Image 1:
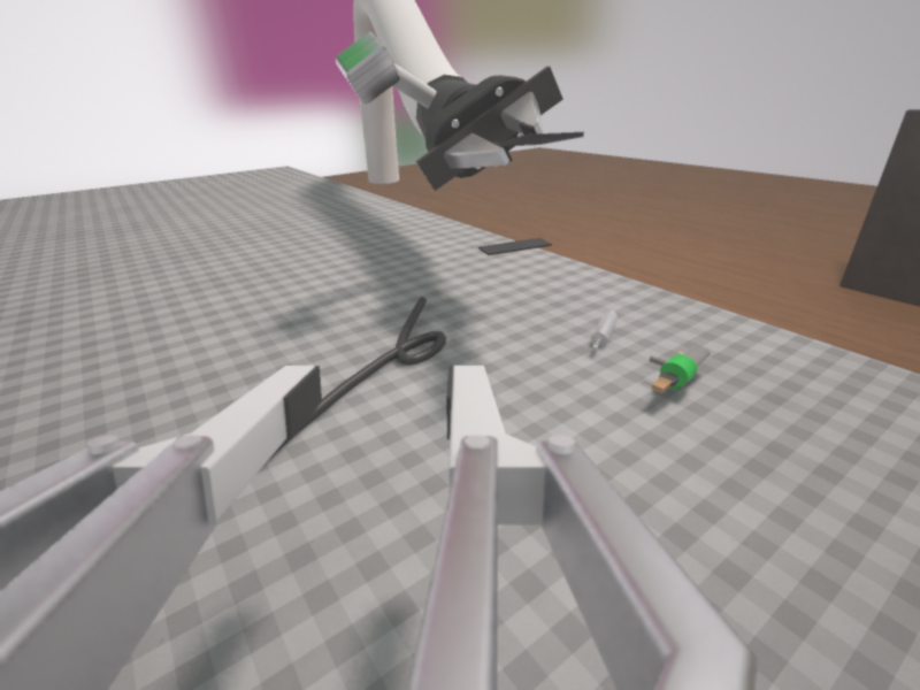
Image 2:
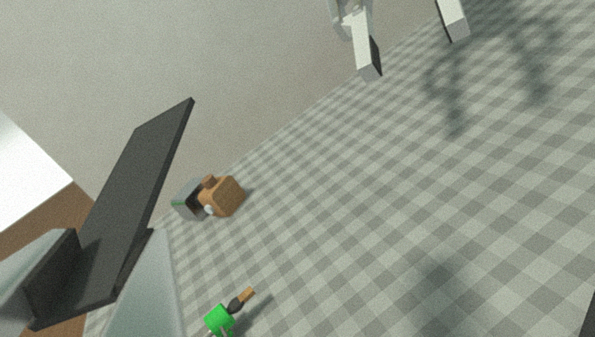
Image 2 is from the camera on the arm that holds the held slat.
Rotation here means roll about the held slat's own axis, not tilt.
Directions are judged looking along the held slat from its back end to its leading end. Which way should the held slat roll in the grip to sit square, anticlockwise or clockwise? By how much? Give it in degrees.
Clockwise, 30.9°

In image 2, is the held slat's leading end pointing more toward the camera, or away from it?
Away

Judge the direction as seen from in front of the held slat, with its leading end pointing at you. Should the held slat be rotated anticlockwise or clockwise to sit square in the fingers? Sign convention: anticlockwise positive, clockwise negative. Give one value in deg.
30.9
